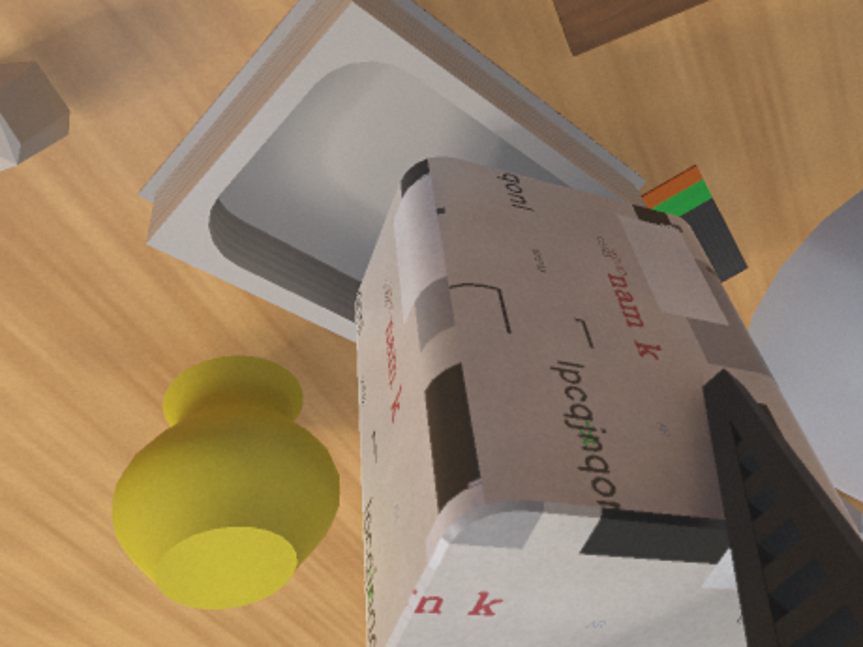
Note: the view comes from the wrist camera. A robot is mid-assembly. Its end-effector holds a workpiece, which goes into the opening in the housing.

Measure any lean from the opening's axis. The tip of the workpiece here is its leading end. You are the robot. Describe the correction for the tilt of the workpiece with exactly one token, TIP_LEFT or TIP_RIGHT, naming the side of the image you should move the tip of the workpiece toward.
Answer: TIP_LEFT
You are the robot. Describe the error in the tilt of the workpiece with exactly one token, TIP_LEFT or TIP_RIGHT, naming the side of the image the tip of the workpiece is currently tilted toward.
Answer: TIP_RIGHT
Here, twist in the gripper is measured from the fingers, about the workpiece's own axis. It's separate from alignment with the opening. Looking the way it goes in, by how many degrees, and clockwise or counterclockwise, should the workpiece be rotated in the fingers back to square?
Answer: It should be rotated 21° clockwise back to square.
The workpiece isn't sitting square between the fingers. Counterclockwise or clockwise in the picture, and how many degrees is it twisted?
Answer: Counterclockwise, 21°
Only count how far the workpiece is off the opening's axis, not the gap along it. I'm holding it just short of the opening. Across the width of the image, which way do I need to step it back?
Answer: To the left.
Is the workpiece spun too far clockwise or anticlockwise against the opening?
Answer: anticlockwise
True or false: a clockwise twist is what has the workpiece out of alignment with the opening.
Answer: False
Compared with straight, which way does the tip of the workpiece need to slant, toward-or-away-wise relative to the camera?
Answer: Toward the camera
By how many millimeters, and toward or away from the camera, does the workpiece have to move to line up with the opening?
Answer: 12 mm toward the camera.
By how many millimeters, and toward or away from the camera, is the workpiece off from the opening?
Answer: 12 mm away from the camera.
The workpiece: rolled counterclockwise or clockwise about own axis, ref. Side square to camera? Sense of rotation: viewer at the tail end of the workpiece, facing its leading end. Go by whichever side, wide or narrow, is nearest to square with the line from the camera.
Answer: Clockwise
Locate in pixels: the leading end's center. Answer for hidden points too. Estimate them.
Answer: (528,270)
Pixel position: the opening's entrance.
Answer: (424,234)
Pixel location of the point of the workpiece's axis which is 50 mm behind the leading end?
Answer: (588,479)
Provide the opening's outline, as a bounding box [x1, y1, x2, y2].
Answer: [181, 35, 631, 380]
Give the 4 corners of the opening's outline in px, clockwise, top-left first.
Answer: (357,35), (631,230), (474,380), (181,238)
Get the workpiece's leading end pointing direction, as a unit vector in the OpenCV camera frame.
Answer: [-0.24, -0.56, 0.79]
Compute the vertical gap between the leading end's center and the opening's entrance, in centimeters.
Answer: 0.3 cm
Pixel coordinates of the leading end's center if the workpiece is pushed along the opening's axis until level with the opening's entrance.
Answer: (524,258)
